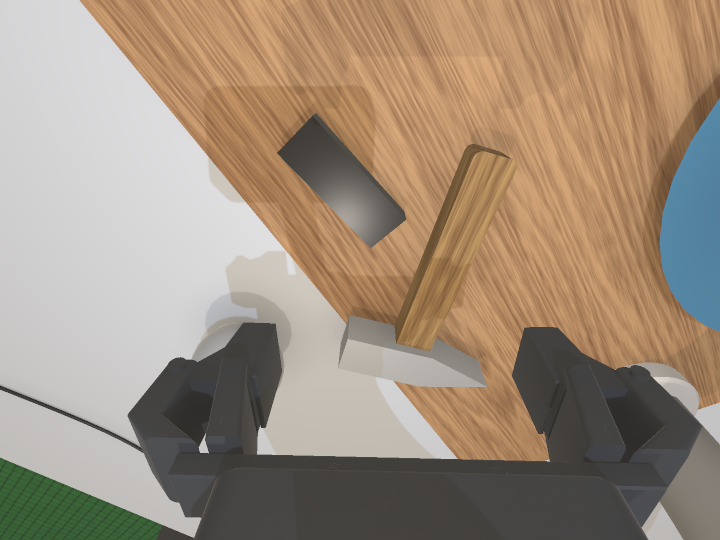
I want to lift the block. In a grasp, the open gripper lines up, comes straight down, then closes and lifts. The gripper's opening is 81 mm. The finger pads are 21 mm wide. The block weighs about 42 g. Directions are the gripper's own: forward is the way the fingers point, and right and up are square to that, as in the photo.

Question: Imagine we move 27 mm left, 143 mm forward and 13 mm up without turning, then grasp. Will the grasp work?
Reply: Yes

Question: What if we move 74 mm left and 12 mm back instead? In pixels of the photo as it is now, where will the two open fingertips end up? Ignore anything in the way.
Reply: (42, 368) and (293, 373)

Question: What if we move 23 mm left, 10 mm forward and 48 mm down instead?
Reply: (242, 419) and (431, 423)

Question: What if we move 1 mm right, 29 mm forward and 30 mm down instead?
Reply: (302, 356) and (483, 360)

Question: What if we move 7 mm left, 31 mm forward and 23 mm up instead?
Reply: (272, 247) and (483, 250)

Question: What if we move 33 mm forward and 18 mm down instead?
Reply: (299, 329) and (483, 332)

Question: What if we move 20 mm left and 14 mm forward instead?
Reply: (235, 322) and (450, 325)

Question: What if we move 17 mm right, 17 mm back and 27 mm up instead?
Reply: (319, 315) and (627, 319)
